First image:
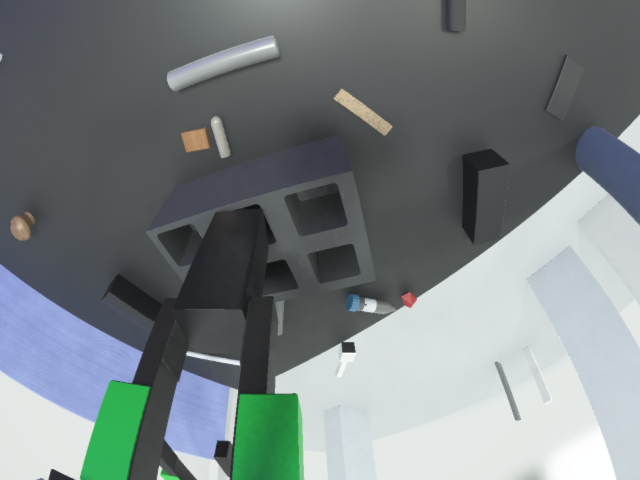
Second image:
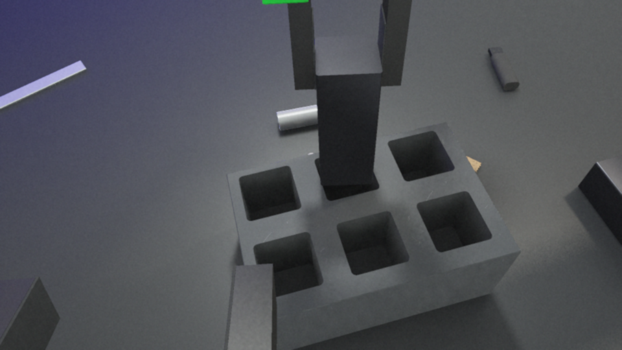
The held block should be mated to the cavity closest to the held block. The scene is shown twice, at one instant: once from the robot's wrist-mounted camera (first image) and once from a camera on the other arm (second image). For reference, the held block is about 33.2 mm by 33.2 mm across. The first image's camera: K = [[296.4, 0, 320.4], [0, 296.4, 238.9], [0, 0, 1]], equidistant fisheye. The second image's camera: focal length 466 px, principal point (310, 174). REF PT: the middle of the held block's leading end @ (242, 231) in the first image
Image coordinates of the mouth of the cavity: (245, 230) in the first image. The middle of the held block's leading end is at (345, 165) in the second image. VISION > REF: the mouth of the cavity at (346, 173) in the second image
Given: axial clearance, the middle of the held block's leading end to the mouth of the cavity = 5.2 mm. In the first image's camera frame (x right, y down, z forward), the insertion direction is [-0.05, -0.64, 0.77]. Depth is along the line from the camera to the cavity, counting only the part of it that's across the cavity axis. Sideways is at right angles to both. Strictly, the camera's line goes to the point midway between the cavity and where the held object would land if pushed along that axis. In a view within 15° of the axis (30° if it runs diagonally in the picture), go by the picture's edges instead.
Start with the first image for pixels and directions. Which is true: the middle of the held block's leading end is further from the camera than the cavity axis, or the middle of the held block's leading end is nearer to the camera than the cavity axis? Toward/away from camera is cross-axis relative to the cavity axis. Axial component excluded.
Nearer
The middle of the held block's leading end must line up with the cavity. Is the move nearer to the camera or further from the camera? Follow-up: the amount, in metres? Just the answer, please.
Further, 0.0025 m
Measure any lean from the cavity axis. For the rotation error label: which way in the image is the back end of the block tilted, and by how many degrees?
Left, 2°
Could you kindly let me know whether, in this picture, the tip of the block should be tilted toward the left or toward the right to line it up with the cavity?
The tip should be tilted toward the left.
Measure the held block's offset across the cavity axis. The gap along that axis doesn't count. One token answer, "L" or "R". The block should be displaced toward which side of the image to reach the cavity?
R
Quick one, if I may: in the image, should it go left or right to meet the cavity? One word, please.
right
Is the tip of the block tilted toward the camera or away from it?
away
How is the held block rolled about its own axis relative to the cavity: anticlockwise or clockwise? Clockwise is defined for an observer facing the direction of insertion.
Clockwise
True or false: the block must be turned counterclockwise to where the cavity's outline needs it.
True
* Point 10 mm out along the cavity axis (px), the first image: (243, 239)
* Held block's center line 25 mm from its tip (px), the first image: (235, 253)
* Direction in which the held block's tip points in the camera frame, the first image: [-0.06, -0.56, 0.82]
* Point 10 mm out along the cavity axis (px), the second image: (346, 164)
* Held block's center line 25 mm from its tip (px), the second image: (345, 138)
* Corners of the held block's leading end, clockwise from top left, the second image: (319, 148), (368, 146), (372, 184), (320, 185)
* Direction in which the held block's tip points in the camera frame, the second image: [0.04, 0.65, 0.76]
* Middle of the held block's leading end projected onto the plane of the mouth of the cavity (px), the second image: (344, 169)
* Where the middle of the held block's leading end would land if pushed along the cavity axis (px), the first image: (243, 226)
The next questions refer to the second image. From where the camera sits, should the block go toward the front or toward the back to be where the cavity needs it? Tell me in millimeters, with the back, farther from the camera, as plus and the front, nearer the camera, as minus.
-2.9 mm
